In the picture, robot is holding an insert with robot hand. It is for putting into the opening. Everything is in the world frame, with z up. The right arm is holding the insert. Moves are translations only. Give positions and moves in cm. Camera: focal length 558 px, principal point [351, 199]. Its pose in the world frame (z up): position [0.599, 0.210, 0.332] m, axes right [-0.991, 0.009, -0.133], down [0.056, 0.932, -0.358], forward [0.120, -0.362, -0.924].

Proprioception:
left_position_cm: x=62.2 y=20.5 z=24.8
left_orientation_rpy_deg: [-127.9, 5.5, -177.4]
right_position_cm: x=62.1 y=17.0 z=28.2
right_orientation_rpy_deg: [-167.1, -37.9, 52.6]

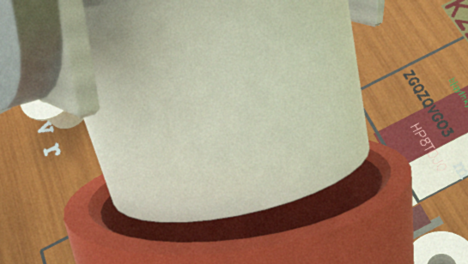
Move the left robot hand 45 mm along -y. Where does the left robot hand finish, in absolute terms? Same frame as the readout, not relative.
x=62.2 y=16.0 z=24.8
